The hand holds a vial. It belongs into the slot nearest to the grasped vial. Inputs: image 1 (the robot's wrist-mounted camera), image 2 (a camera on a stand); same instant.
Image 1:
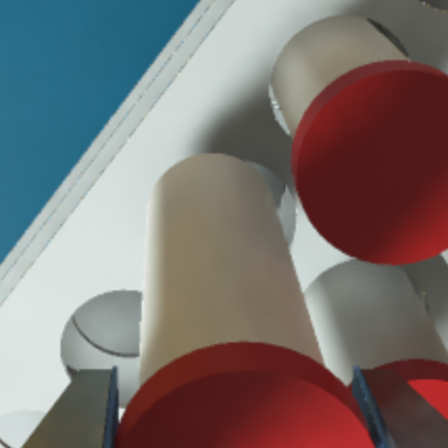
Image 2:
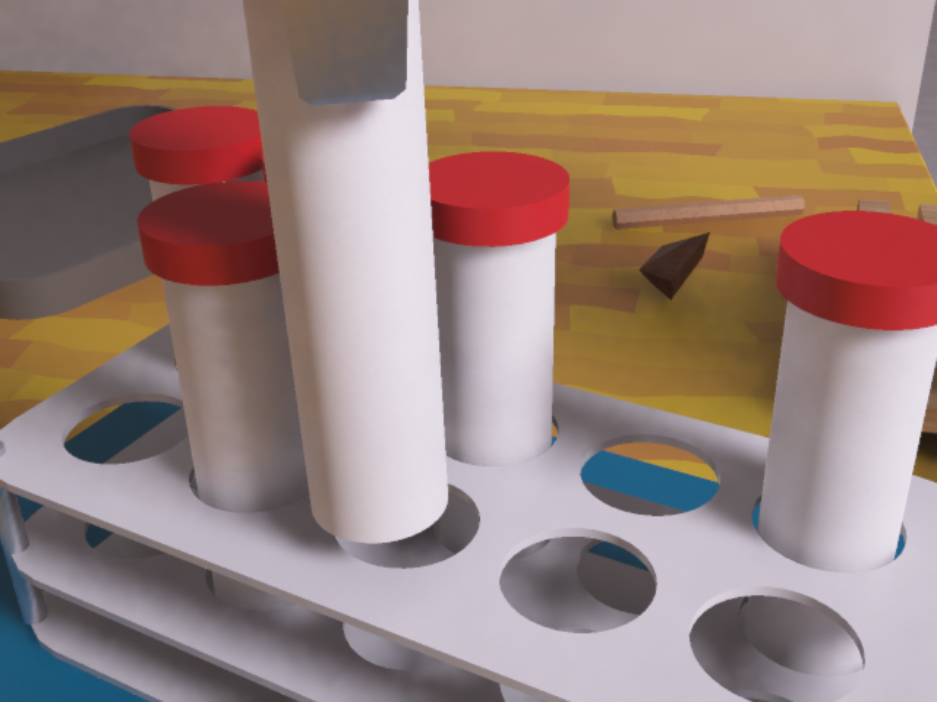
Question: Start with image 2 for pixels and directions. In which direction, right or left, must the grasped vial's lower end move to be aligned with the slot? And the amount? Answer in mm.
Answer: Right, 4.3 mm

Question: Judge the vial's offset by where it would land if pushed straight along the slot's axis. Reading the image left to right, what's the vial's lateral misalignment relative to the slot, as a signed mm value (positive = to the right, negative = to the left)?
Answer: -4.3 mm
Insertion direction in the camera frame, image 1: [0.00, -0.36, 0.93]
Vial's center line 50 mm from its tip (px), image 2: (353, 231)
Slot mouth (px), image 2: (406, 520)
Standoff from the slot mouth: 7.0 mm
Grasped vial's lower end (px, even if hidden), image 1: (210, 213)
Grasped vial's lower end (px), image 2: (380, 503)
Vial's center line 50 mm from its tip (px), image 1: (224, 322)
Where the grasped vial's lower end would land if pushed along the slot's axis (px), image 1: (209, 201)
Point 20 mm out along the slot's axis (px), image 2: (401, 424)
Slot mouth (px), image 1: (229, 224)
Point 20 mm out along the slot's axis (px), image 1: (235, 263)

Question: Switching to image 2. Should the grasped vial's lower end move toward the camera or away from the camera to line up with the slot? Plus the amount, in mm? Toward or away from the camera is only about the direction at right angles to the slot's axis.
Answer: Away, 4.0 mm

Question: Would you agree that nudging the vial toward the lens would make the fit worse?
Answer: Yes

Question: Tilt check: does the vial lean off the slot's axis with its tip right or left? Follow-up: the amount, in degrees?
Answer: Right, 1°
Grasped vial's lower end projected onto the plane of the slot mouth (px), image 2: (382, 536)
